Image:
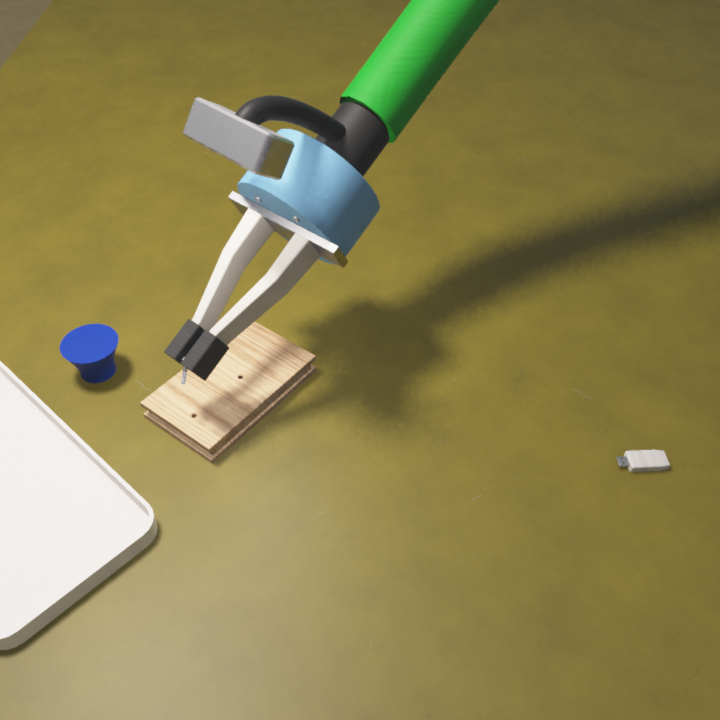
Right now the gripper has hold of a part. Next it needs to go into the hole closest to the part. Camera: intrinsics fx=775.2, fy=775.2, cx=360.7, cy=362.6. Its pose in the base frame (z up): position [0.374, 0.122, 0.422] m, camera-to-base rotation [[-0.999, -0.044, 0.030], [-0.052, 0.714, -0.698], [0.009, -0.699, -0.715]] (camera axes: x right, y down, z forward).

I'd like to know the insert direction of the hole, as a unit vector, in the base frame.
[0.00, 0.00, -1.00]
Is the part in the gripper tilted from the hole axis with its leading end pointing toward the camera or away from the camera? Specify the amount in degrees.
Toward, 8°
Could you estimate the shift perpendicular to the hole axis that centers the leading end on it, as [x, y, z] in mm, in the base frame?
[-1.9, -1.4, 0.0]
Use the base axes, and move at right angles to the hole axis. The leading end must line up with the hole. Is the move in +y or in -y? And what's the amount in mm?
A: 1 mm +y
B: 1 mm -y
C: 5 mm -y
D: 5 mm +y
B
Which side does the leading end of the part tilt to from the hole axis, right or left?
Left
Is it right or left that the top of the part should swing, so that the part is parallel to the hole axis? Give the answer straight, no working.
Left
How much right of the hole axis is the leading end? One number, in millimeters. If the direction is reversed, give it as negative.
-2
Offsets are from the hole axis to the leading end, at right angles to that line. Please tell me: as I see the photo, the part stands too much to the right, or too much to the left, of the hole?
Too much to the left
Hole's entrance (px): [193, 415]
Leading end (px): [183, 383]
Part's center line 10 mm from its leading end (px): [185, 371]
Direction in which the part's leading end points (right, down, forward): [-0.24, 0.82, 0.53]
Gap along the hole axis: 33 mm
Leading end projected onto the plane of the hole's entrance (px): [190, 416]
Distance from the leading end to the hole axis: 2 mm
